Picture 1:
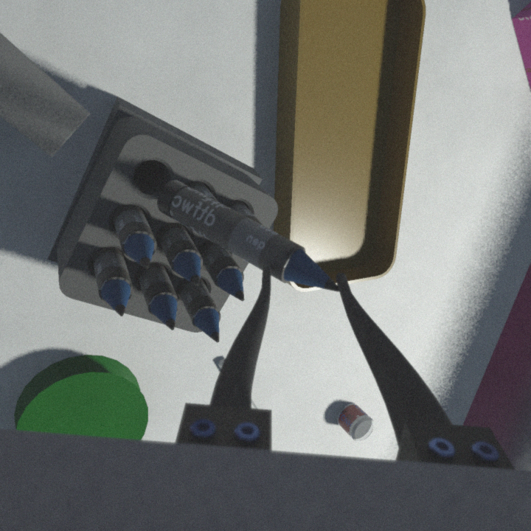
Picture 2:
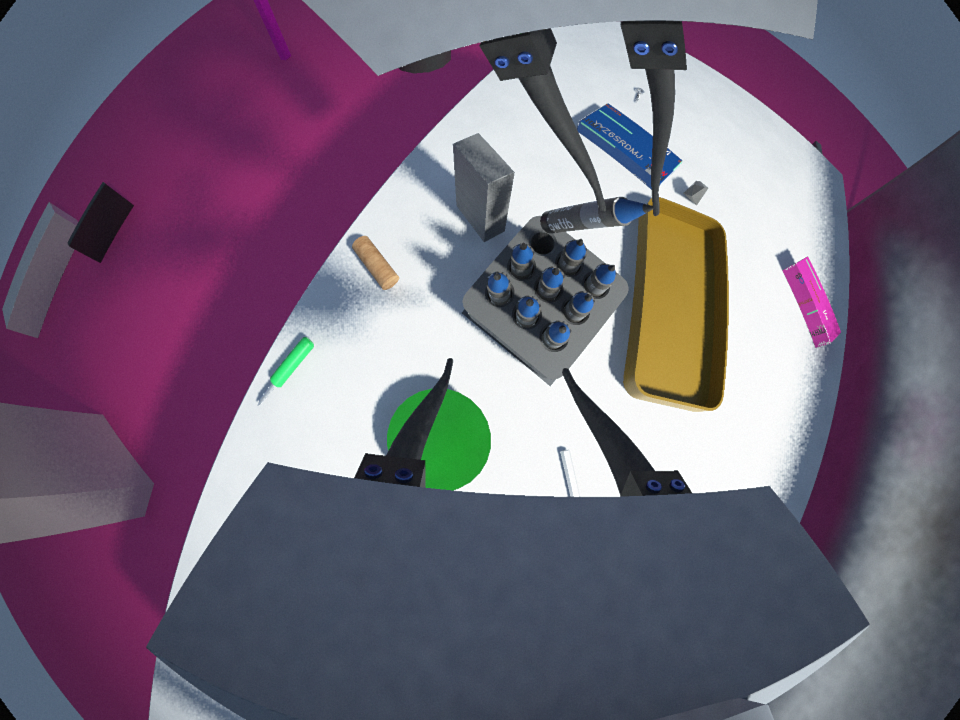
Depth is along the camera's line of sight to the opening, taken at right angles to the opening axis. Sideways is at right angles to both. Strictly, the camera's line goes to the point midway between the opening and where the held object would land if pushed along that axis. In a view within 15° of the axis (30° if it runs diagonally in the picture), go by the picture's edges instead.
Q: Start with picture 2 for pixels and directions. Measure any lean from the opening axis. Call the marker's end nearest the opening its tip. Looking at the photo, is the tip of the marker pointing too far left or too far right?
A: It's pointing too far left.

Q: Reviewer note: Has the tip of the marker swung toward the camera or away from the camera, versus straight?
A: The tip has swung 8° away from the camera.

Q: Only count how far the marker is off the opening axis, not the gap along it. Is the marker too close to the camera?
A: No.

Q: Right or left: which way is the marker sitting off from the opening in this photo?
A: right

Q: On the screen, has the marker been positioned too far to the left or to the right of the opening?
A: It has been positioned too far to the right.
